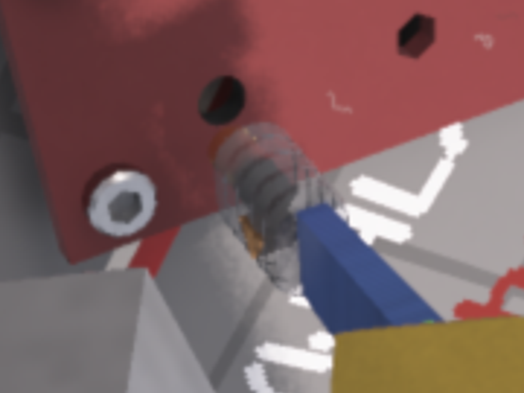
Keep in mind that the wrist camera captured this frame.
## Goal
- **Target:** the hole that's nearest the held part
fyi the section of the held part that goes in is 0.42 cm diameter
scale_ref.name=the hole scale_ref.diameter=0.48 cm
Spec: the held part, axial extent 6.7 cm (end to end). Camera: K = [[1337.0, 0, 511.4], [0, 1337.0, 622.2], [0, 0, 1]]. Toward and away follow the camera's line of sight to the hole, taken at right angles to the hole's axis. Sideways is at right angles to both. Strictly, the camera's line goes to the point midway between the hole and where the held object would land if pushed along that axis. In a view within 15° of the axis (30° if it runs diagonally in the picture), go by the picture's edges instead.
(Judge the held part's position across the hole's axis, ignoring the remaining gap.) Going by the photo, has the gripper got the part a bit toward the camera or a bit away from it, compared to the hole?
A bit toward the camera, 1.3 mm.
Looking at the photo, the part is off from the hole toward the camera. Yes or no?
Yes
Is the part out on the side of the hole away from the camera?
No
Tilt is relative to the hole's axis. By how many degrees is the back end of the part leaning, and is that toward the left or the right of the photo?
2°, toward the left.
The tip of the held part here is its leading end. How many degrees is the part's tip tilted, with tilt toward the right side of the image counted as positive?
2°
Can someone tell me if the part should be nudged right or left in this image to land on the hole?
It should be nudged right.
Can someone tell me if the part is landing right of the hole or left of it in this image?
It's landing left of it.
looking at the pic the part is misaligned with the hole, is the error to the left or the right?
to the left
